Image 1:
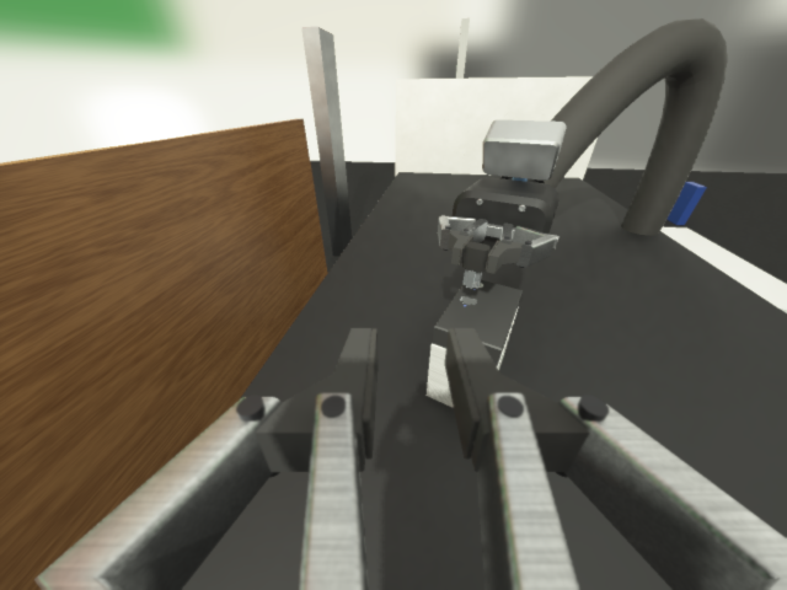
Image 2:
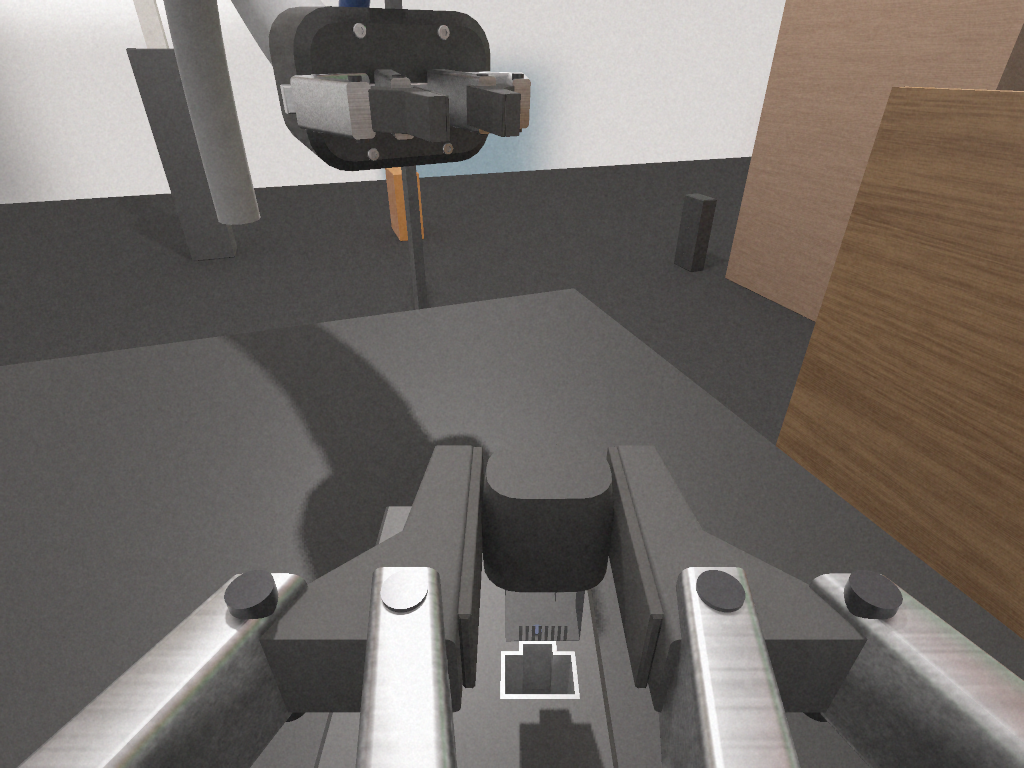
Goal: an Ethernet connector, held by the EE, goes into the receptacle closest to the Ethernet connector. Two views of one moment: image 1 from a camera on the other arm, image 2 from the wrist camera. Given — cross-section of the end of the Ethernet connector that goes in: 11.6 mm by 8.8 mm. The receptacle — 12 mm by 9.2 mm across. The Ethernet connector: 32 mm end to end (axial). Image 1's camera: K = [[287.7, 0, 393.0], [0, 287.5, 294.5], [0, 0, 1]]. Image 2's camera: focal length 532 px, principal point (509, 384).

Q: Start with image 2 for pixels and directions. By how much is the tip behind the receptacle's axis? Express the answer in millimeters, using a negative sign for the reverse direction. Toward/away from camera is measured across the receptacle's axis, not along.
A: 0

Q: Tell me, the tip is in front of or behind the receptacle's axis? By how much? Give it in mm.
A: 0 mm

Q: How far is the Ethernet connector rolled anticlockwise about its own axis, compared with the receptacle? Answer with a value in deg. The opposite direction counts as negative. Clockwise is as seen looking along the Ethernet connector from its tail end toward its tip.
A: 0
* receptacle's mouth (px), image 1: (468, 300)
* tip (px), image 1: (471, 284)
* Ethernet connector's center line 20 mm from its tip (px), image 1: (475, 261)
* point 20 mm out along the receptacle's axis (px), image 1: (472, 278)
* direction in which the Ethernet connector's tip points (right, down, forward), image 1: [0.00, 0.82, 0.57]
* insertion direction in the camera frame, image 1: [0.00, 0.82, 0.57]
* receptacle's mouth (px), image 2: (539, 674)
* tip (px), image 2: (541, 623)
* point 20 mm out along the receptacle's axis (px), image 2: (542, 601)
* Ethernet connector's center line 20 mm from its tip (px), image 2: (545, 536)
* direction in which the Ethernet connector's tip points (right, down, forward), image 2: [0.00, 0.85, 0.52]
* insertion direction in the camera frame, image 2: [0.00, 0.86, 0.52]
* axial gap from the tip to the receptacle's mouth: 15 mm
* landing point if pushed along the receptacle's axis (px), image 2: (539, 675)
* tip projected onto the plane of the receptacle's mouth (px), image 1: (468, 300)
